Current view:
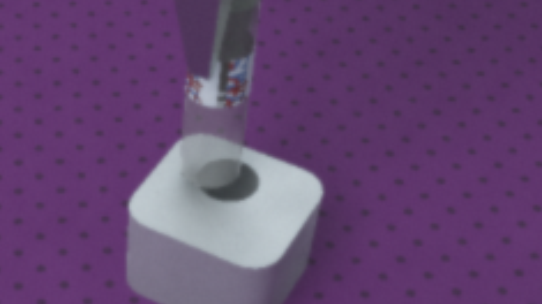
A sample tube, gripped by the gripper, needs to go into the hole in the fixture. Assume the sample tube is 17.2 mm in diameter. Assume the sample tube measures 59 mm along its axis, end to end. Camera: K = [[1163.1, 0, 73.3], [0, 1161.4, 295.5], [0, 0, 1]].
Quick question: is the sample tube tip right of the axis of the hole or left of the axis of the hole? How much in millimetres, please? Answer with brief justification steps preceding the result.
Tip at [209, 170], hole at [228, 180]
Gap along the axis ≈ 2.4 mm
Pushed straight in, it lands at [208, 176]
Its miss has a component of 19.6 px left
Scale that way ≈ 3.47 px/mm
Offset = 19.6 / 3.47 = 5.6 mm
Answer: Left, 5.6 mm

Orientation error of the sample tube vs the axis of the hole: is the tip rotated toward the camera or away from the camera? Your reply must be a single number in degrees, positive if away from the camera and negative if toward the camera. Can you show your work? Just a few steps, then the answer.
If it were straight, the sample tube would be seen about 48° from end-on
It's seen about 49° from end-on
Its top leans 49 - 48 = 1° away from the camera, so its tip points toward the camera
Answer: -1
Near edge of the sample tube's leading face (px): [207, 188]
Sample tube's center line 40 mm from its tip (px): [221, 55]
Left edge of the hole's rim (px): [196, 176]
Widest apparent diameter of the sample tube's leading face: 54 px
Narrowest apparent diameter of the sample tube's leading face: 35 px
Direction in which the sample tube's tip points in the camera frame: [0.01, 0.68, 0.74]
